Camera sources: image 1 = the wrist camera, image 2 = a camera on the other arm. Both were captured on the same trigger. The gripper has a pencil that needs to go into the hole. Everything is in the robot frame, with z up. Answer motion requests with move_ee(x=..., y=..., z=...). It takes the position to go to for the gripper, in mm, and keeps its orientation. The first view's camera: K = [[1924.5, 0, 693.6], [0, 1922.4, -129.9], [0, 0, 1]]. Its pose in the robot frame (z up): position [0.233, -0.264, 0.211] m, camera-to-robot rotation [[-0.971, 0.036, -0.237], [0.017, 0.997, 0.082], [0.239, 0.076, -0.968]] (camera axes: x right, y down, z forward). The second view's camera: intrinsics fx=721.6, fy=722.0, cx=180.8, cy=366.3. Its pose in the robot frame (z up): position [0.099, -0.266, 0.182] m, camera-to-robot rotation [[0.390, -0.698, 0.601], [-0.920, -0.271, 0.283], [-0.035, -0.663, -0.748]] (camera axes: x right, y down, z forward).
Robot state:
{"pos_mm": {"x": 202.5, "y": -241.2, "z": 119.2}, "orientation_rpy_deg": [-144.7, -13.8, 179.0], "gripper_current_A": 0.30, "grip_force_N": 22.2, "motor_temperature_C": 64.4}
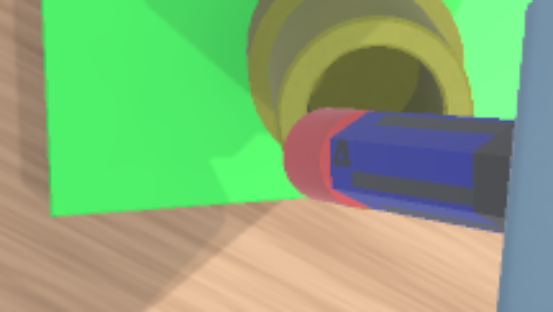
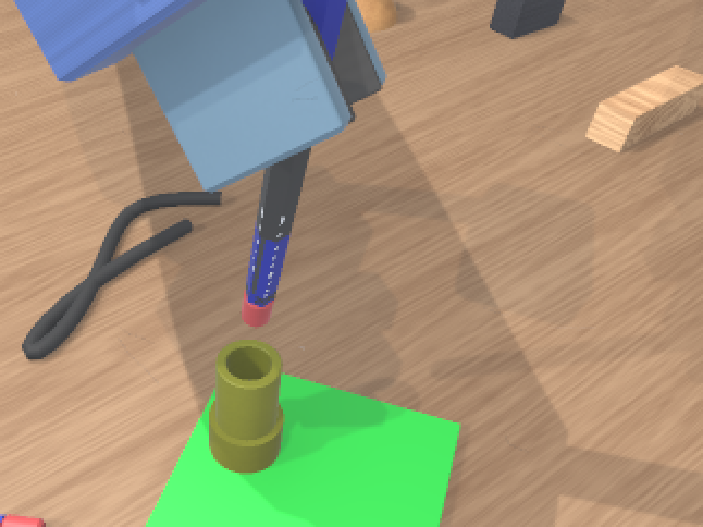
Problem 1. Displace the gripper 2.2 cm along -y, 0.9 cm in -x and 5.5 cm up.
move_ee(x=193.5, y=-263.2, z=174.2)
